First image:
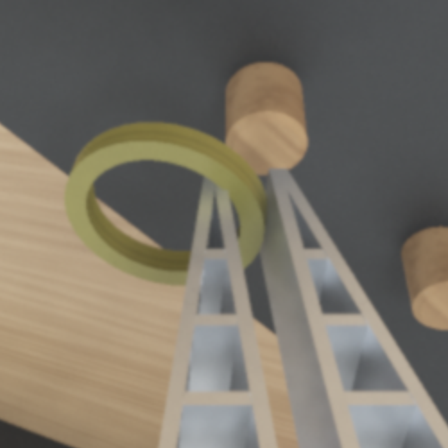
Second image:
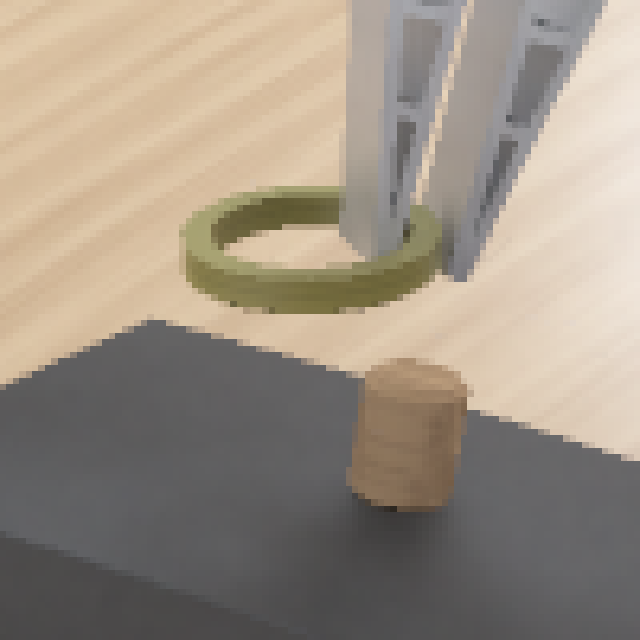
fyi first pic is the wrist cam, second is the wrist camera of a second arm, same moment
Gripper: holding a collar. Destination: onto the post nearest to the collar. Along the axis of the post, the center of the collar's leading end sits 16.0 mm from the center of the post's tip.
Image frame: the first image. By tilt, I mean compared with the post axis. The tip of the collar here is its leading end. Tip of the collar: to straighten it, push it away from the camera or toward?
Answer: Away

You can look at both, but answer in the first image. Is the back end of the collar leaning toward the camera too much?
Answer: No

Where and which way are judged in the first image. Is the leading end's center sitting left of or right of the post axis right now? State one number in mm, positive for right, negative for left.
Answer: -17.4

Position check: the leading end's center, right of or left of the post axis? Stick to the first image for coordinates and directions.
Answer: Left

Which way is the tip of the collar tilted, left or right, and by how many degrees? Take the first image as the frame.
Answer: Right, 9 degrees

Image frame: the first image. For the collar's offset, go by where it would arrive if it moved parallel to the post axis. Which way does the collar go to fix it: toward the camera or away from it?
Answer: Away from the camera, 1.5 mm.

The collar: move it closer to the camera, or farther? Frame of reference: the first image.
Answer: Farther
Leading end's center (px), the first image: (167, 198)
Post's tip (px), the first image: (266, 148)
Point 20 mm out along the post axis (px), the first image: (270, 221)
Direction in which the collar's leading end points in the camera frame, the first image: [0.26, -0.68, 0.69]
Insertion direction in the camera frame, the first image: [0.11, -0.64, 0.76]
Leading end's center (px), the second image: (311, 262)
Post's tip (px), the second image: (418, 374)
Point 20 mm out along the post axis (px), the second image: (440, 241)
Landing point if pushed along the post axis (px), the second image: (296, 371)
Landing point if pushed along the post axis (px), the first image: (172, 141)

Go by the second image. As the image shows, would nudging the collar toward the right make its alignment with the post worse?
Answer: No

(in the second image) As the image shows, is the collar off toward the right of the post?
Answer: No

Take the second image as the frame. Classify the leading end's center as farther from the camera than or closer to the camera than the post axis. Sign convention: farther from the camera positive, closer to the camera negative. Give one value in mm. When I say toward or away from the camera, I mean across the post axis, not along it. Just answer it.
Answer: -5.2

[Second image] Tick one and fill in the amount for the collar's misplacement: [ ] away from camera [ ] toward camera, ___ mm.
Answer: Toward camera, 5.2 mm
